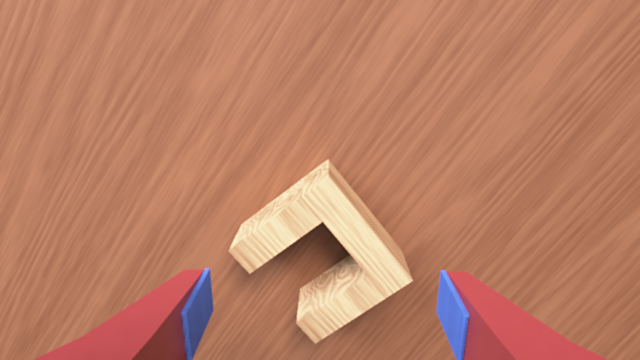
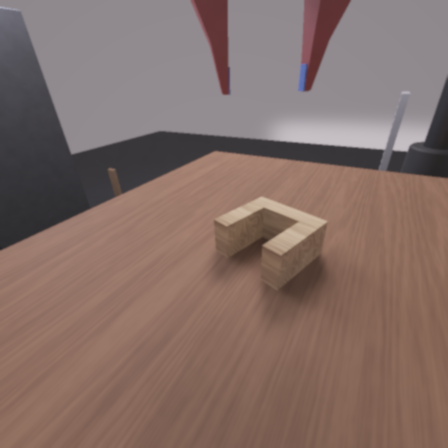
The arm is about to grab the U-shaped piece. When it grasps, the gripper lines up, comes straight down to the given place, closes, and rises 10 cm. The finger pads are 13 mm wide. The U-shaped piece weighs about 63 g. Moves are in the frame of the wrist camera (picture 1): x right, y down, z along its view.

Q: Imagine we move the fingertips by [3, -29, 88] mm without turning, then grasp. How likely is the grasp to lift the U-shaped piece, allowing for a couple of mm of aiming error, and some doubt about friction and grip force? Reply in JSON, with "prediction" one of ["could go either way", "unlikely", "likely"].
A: {"prediction": "unlikely"}

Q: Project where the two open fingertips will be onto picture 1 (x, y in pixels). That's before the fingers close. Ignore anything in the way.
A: [265, 181] and [391, 181]

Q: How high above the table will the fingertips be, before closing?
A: 40 mm
